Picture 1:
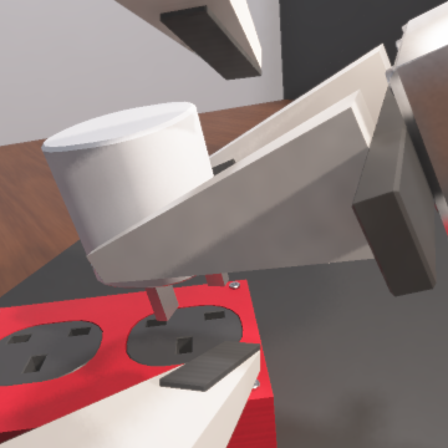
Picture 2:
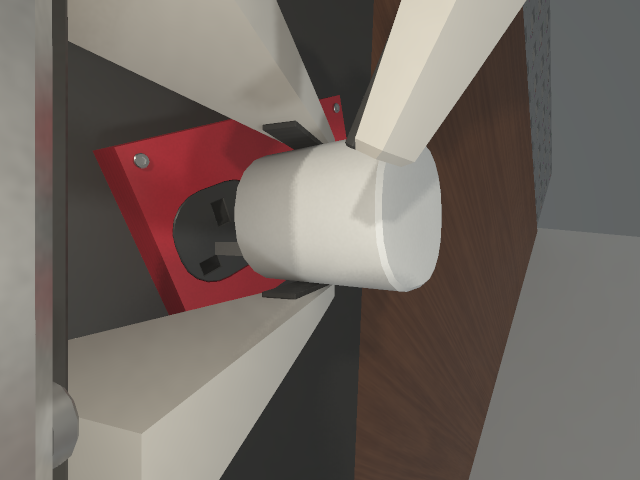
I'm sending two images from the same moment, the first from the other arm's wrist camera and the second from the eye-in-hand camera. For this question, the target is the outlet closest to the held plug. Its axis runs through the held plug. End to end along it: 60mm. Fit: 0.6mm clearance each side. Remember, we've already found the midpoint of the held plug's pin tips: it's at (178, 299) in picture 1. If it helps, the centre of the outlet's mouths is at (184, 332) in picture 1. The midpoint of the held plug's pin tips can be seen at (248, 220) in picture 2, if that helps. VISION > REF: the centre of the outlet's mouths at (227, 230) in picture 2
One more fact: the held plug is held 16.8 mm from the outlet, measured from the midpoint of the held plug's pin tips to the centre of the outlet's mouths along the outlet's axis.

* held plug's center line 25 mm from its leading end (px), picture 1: (156, 234)
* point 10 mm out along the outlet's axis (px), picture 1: (181, 308)
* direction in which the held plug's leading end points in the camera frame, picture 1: [0.21, 0.87, 0.45]
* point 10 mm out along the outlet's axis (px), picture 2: (242, 233)
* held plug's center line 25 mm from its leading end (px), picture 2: (304, 217)
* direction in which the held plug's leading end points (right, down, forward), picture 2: [-0.81, -0.01, 0.58]
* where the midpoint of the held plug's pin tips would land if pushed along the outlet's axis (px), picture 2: (221, 216)
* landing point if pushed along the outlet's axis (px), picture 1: (185, 342)
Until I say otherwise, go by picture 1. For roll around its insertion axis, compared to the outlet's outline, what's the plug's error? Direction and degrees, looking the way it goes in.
Clockwise 25.5°
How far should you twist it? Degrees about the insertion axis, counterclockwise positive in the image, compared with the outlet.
+25.5
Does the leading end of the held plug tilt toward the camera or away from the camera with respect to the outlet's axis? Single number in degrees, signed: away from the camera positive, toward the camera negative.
3.3
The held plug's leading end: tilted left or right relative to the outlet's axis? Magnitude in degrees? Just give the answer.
8.5° right
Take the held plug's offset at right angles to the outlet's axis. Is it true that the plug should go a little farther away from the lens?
Yes
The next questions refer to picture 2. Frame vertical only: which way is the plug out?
Toward the top
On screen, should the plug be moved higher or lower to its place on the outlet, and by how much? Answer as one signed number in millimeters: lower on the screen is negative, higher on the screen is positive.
-5 mm
